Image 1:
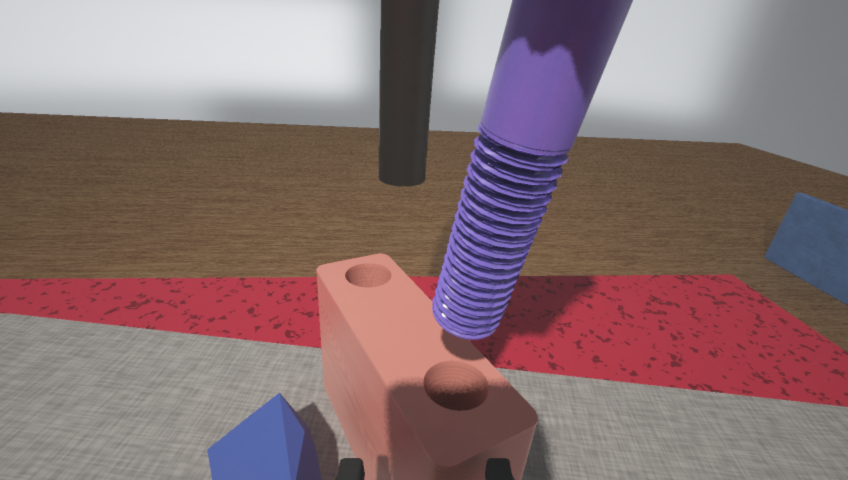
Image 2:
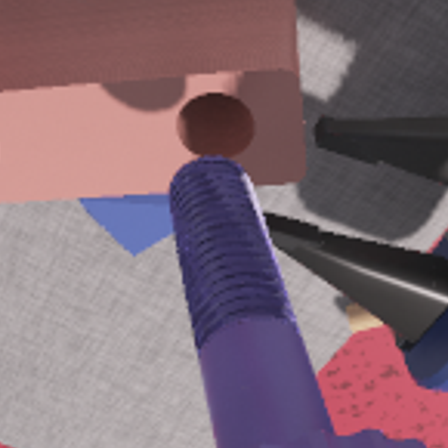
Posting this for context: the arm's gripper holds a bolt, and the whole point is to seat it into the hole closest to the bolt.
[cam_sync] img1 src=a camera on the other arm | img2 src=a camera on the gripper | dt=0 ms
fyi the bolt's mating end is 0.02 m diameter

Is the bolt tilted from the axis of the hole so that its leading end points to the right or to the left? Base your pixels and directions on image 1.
Left
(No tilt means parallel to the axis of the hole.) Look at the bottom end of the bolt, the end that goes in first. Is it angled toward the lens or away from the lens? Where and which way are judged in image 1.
away
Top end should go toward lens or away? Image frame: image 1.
away
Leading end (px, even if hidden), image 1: (464, 314)
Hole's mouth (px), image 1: (456, 383)
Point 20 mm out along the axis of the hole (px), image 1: (462, 333)
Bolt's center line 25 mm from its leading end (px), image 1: (488, 244)
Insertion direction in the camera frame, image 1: [-0.06, 0.89, 0.45]
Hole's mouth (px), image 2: (215, 127)
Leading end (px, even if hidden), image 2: (209, 189)
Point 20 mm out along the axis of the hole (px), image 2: (210, 171)
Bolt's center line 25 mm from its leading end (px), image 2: (226, 256)
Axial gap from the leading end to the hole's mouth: 27.2 mm
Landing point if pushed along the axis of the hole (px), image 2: (215, 128)
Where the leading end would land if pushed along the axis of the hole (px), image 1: (455, 384)
